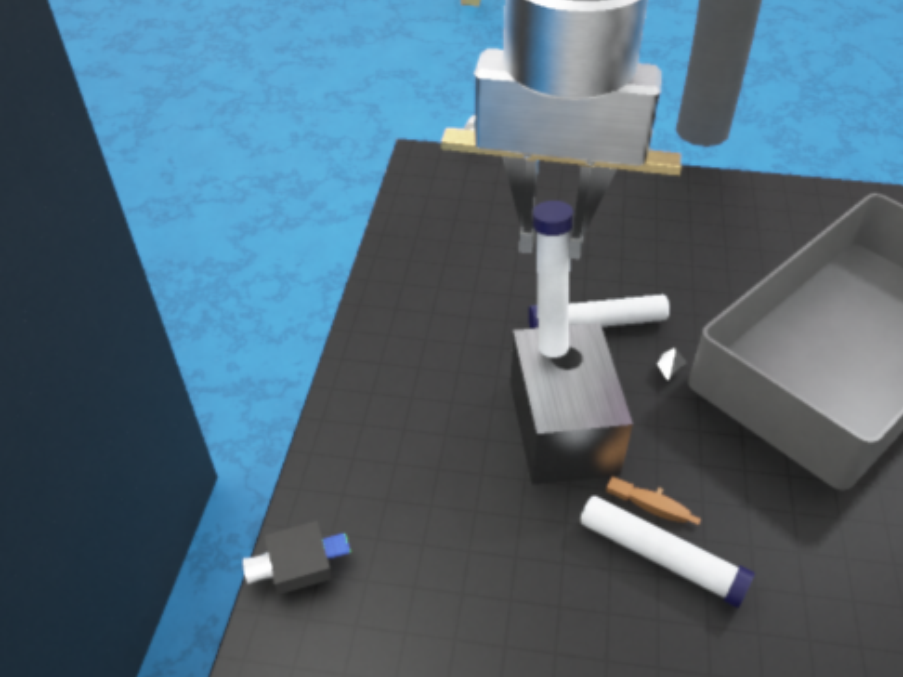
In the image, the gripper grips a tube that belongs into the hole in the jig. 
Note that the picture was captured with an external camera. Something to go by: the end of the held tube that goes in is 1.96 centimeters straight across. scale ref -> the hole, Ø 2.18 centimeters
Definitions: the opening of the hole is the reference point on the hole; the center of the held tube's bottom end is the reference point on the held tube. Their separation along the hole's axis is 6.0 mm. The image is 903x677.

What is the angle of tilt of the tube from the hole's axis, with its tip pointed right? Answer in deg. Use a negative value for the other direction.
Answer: 5.4
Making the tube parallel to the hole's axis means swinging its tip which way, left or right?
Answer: left
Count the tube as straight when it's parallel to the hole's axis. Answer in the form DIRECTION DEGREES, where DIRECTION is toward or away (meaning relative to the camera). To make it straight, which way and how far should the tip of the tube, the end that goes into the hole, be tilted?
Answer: away 4.9
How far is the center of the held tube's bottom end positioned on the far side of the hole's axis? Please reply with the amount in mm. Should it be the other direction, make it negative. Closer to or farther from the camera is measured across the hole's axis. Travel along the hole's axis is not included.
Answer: 2
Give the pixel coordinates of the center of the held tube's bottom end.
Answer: [553, 348]
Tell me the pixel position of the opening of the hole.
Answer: [566, 357]
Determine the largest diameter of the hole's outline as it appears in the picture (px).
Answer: 32 px
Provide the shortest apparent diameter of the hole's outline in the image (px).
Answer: 24 px
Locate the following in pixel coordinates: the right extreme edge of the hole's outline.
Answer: [582, 359]
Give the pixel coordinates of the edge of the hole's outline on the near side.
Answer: [565, 369]
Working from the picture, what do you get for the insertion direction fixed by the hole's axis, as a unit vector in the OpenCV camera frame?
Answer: [-0.01, 0.67, 0.74]
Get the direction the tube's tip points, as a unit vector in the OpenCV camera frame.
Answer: [0.06, 0.74, 0.67]
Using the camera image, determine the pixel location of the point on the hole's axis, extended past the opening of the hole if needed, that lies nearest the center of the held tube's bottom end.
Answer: [567, 351]
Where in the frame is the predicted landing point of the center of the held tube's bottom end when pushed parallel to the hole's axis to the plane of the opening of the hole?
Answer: [552, 354]
